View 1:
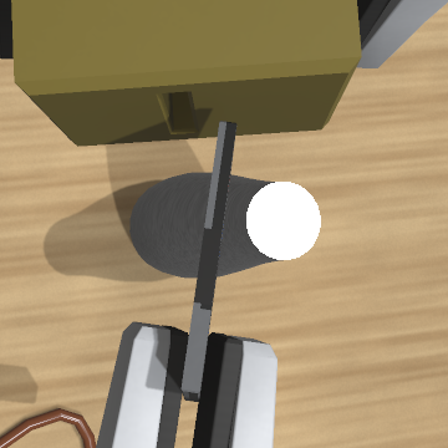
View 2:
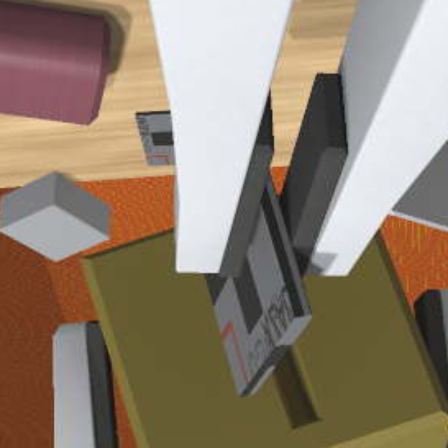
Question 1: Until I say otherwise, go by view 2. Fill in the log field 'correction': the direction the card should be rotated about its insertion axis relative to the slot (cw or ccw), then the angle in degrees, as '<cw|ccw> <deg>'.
ccw 2

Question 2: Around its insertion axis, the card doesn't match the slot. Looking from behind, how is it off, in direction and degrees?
Clockwise by 2°

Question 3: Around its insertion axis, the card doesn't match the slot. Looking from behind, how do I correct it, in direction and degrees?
Counter-clockwise by 2°

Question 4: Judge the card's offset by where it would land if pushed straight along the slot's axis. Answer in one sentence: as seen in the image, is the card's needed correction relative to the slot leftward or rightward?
Its needed correction is rightward.

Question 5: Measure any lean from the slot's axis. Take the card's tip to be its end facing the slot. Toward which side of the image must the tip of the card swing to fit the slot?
Right

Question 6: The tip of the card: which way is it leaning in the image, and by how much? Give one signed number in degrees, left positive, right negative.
12°

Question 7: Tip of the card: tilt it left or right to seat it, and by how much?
Right by 12°

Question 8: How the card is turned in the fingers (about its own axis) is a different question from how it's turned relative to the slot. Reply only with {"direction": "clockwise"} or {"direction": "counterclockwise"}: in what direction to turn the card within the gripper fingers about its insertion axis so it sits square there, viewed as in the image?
{"direction": "clockwise"}

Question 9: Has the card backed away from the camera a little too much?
Yes

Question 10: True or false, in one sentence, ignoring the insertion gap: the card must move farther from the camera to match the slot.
False, it must not move farther from the camera.

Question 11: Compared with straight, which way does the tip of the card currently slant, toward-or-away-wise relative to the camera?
Away from the camera

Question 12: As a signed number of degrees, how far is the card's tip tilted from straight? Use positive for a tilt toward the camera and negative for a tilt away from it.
-6°

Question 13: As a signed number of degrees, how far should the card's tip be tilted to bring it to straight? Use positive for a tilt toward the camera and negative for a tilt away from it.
+6°
